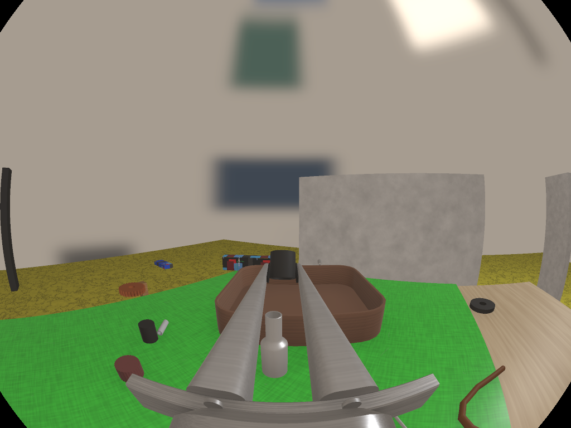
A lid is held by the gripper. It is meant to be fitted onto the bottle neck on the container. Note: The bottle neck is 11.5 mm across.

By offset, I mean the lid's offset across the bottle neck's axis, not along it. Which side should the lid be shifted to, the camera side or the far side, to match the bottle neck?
The camera side, 7.0 mm.
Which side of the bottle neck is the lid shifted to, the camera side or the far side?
The far side, 7.0 mm.
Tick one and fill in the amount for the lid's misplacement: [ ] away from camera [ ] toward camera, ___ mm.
Away from camera, 7.0 mm
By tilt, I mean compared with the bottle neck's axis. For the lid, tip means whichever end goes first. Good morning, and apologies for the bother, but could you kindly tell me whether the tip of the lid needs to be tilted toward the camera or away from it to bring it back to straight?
Away
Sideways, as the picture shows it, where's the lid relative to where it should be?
Too far right
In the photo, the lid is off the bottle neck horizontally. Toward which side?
The right side
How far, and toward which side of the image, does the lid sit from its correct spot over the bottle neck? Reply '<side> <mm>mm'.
right 6.1mm
